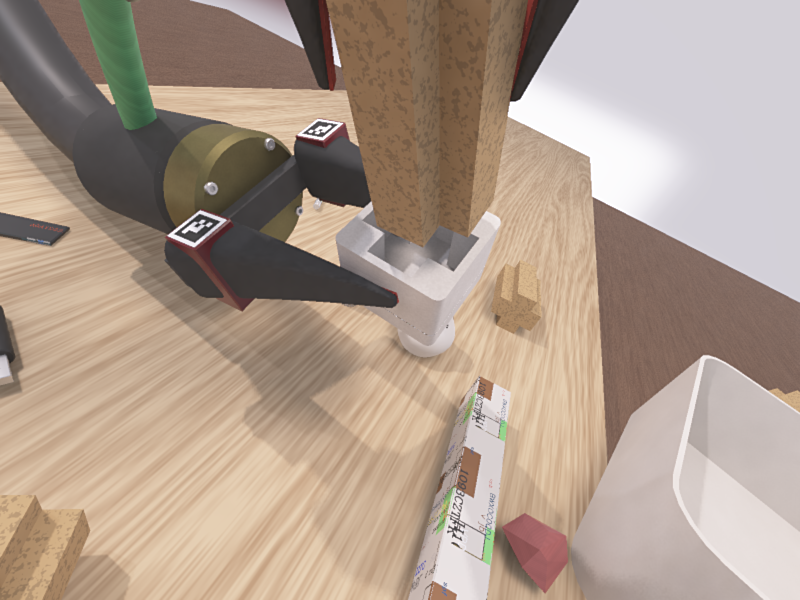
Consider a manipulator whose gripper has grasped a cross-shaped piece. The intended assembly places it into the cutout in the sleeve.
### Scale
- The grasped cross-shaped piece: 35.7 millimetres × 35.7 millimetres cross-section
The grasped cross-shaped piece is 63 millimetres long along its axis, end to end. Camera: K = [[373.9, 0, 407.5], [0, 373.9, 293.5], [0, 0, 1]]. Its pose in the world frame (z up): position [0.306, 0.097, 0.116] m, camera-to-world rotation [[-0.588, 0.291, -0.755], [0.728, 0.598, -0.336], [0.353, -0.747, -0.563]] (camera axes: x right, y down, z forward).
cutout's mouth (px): (420, 229)
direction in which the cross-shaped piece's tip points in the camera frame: [0.08, 0.49, 0.87]
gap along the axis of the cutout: 11 mm
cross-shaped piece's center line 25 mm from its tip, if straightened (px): (439, 125)
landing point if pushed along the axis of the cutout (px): (427, 222)

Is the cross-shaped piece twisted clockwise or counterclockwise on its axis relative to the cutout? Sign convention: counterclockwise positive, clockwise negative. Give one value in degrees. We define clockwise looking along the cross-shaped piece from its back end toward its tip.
+1

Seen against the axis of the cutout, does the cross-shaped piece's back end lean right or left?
left

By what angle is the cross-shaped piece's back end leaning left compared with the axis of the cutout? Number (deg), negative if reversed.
+7

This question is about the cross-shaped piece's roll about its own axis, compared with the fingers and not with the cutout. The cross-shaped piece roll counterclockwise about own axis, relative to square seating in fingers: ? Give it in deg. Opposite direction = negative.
-31

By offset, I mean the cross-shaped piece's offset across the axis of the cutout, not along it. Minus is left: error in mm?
2 mm

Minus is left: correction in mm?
-2 mm

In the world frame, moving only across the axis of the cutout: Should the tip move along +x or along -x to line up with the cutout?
+x

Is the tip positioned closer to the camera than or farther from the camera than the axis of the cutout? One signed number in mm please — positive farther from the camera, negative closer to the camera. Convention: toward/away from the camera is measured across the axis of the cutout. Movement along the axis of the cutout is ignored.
+3

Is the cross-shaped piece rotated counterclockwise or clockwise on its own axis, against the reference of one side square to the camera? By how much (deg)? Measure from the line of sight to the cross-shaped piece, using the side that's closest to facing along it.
32° clockwise

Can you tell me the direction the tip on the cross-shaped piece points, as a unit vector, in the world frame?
[-0.55, 0.06, -0.83]

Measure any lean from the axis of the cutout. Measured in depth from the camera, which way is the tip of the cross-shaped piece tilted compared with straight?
Away from the camera

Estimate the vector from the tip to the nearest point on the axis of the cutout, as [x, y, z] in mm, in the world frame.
[3.4, 0.3, -1.7]
